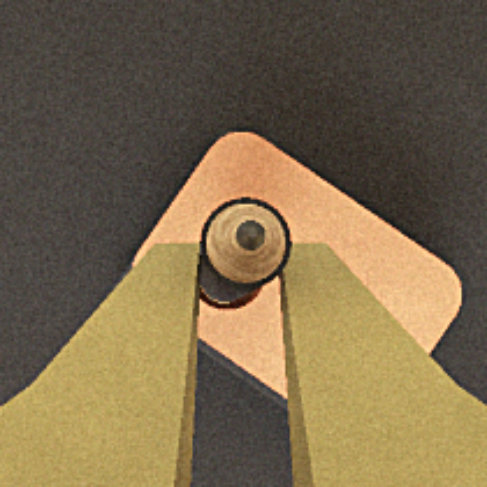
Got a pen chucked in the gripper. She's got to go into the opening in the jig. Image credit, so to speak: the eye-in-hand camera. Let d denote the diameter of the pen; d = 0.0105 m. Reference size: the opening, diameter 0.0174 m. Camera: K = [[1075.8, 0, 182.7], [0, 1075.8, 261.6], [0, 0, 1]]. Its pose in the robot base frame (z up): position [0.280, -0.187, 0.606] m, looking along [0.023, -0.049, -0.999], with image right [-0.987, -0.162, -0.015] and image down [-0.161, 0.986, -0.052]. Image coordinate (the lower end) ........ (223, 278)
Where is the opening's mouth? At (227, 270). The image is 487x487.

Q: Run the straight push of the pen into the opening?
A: Yes. It's lined up and straight, so guide it straight in.
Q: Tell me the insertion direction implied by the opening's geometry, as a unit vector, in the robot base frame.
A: [0.00, 0.00, -1.00]
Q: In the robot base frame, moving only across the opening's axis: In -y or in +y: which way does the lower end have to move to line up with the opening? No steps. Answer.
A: -y
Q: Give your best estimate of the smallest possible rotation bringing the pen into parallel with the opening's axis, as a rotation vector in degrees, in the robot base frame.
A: [0, 0, 0]
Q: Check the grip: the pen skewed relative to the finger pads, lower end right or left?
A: Left
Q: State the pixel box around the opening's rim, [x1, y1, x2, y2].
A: [187, 230, 266, 310]
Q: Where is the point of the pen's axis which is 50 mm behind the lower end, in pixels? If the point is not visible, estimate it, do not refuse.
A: (230, 268)
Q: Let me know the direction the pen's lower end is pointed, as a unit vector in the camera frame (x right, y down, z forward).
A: [0.02, 0.05, 1.00]
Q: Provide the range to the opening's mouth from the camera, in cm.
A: 23.6 cm
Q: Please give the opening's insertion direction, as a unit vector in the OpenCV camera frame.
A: [0.02, 0.05, 1.00]
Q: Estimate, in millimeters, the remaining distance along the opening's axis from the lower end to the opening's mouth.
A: Unclear from nearly end-on: about 0 to 23 mm. A side view would help.
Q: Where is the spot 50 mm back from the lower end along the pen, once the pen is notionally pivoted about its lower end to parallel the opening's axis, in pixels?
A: (230, 268)
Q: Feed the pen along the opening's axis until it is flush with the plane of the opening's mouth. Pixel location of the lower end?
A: (223, 279)
